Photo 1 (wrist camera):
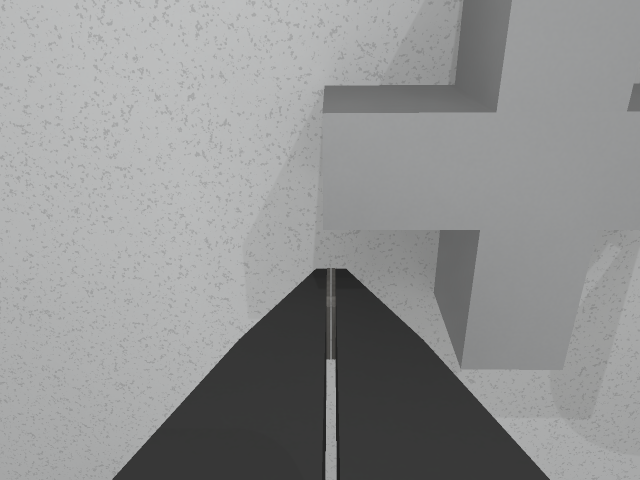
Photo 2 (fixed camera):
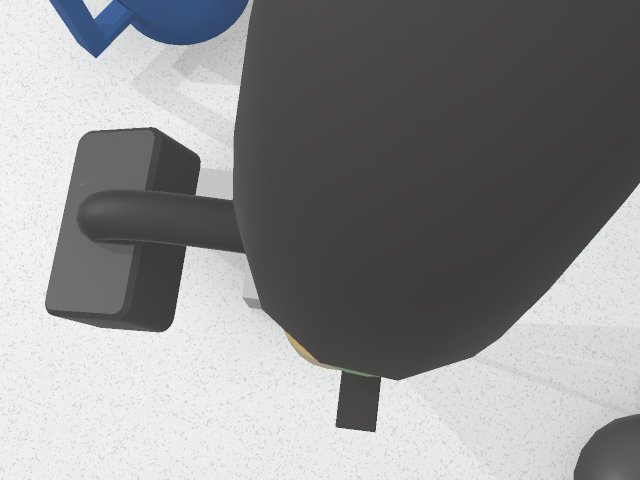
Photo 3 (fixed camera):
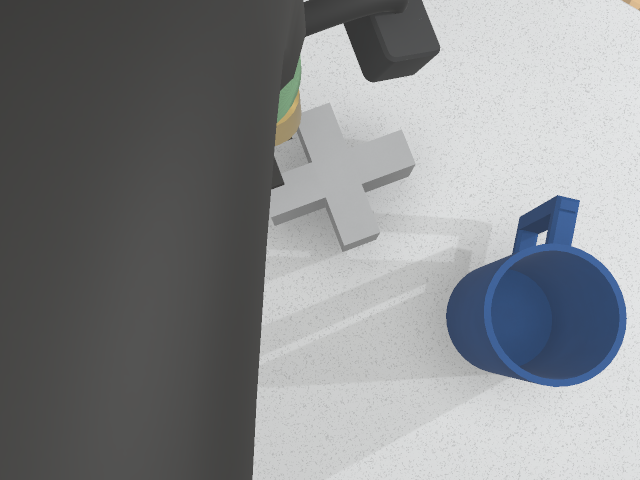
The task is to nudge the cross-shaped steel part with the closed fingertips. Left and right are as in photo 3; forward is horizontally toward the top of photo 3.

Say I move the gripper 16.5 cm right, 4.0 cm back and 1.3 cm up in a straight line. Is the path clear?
No
